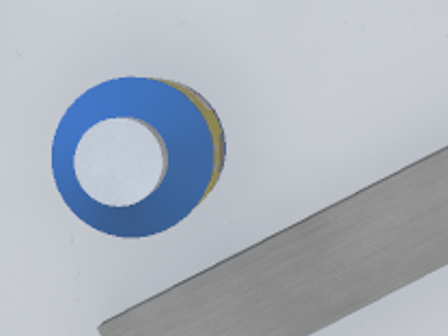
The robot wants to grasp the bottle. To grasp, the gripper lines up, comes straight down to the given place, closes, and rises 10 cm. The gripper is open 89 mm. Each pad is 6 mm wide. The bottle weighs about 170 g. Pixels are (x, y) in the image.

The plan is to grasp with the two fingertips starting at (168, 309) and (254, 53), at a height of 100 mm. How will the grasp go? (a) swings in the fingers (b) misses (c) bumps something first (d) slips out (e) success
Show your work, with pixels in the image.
Way in: clear.
Between the pads: nothing. They close 11 mm to the side of it.
Answer: b
